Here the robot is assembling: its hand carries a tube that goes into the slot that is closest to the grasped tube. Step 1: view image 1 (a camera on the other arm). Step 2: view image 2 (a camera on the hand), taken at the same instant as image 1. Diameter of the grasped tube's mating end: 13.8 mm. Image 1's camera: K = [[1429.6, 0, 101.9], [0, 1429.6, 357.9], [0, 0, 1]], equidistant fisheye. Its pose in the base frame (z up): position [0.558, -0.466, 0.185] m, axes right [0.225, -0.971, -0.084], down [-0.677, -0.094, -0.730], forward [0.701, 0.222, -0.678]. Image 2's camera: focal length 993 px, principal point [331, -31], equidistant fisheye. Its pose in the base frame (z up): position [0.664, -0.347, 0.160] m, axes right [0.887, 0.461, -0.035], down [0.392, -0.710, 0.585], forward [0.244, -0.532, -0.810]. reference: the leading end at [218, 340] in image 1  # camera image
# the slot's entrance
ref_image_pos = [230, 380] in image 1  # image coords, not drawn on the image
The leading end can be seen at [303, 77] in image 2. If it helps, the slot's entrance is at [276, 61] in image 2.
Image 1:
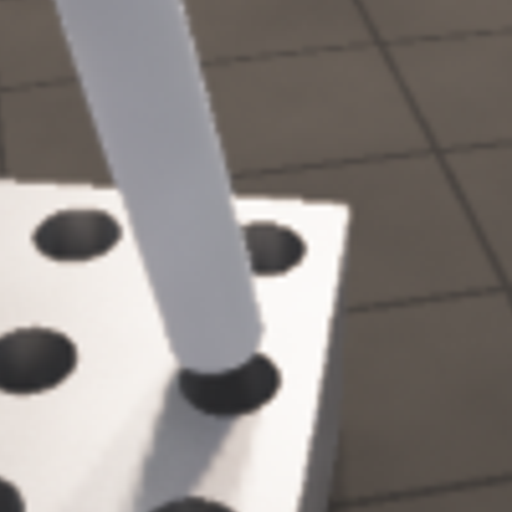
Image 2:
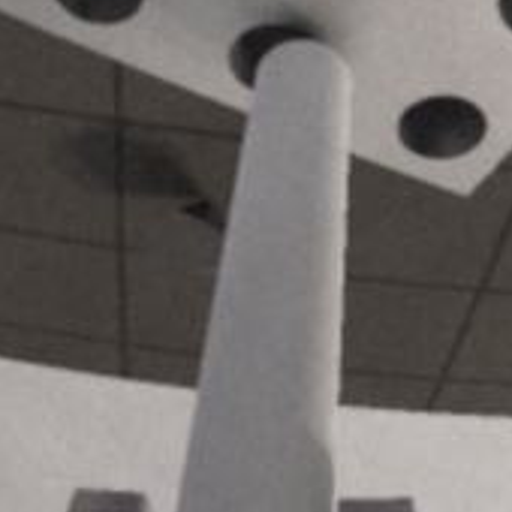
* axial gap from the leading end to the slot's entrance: 3.8 mm
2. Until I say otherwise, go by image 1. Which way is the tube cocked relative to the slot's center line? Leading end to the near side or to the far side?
far side
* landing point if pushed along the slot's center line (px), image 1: [219, 360]
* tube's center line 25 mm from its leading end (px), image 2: [291, 181]
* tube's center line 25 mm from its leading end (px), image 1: [179, 205]
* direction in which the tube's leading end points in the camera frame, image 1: [0.25, 0.68, 0.69]
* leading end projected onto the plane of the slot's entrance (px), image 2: [305, 60]
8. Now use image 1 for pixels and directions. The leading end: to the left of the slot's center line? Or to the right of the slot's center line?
left
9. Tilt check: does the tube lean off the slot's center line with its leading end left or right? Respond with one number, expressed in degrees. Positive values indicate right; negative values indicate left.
10
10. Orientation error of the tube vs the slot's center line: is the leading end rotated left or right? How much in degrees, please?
10° right
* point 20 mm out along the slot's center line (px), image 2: [264, 158]
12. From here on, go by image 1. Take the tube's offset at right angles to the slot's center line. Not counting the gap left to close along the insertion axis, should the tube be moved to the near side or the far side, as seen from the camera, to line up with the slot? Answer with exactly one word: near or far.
near
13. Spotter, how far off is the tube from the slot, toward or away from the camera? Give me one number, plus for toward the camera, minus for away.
-4.1 mm
